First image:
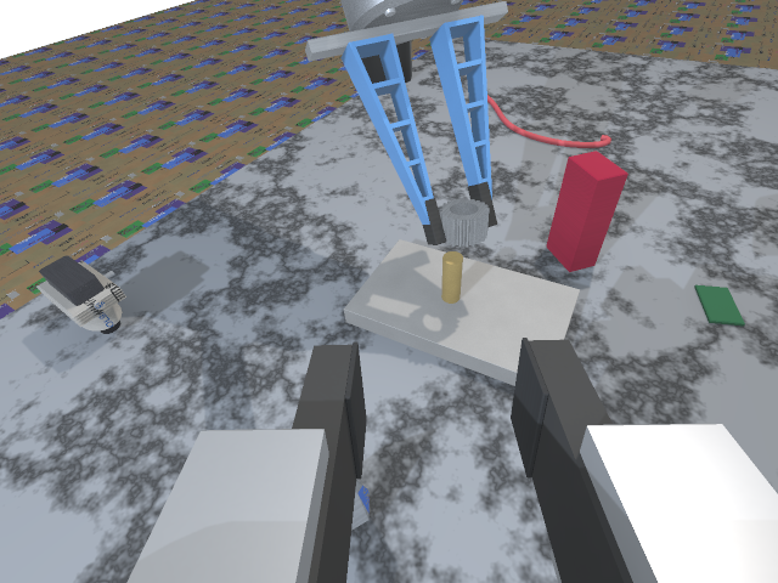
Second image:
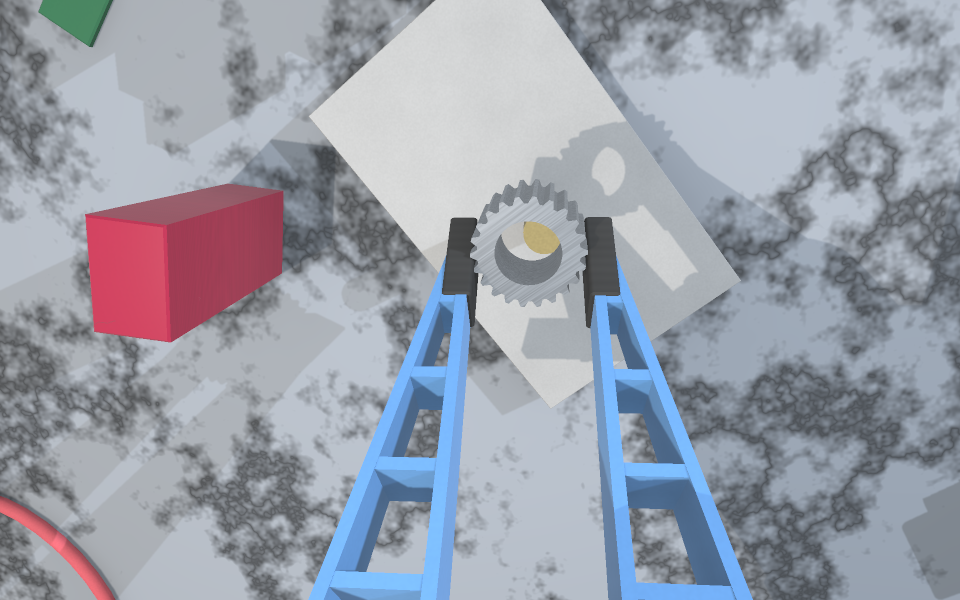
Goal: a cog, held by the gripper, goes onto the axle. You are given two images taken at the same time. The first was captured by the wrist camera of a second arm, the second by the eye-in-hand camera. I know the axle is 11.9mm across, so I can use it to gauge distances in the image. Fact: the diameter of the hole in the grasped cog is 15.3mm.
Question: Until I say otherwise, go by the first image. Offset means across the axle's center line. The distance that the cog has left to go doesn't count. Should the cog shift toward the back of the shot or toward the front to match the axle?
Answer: Toward the back
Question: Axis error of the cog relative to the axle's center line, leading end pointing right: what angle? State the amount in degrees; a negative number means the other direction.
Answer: +2
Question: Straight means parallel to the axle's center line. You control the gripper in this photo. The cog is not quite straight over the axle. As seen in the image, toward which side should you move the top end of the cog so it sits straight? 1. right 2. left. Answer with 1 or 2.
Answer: 1
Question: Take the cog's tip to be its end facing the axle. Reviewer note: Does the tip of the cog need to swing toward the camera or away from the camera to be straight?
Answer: The tip needs to swing 8° away from the camera.
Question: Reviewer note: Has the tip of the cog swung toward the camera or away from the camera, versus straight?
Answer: The tip has swung 8° toward the camera.
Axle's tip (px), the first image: [452, 257]
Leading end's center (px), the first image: [463, 235]
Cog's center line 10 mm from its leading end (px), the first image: [463, 219]
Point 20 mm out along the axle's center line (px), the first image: [454, 230]
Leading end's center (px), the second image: [531, 231]
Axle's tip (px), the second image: [544, 233]
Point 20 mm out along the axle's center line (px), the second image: [546, 247]
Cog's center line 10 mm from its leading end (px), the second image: [529, 245]
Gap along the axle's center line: 17.8 mm
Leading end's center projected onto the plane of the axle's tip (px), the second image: [531, 220]
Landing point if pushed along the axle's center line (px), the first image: [461, 259]
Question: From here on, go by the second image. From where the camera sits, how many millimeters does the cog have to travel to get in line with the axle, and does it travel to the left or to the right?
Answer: 3.7 mm, to the right
